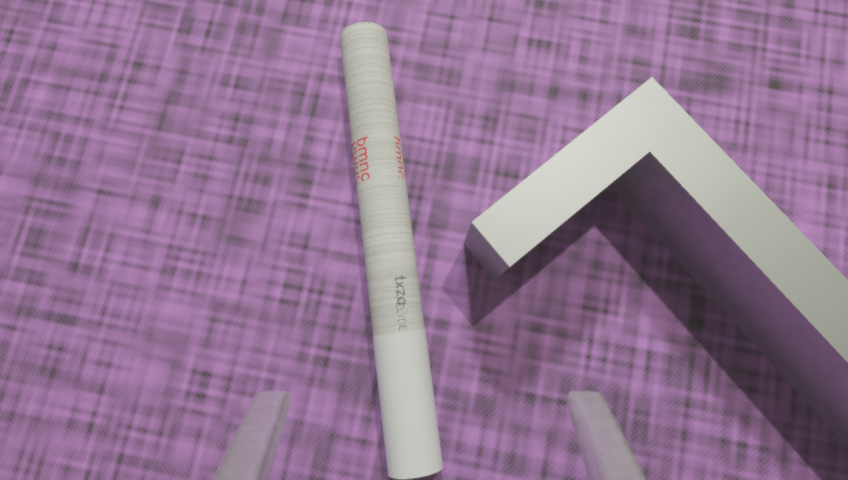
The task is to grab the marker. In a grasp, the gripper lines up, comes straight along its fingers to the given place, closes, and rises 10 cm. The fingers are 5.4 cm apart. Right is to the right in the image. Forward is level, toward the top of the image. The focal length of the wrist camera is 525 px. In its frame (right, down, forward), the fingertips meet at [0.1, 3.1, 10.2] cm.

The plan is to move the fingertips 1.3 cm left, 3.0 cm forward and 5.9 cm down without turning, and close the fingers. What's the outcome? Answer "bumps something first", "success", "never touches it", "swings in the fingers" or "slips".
success

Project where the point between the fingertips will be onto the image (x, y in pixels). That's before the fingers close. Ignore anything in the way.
[386, 278]

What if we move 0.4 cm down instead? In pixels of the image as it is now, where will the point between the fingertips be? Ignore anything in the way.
[428, 395]

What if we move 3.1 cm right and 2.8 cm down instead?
[554, 385]

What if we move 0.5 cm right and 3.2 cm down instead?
[447, 382]

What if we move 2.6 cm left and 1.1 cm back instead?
[294, 458]

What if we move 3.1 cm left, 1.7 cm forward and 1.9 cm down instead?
[295, 313]

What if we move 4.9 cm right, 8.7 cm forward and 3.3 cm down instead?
[600, 67]
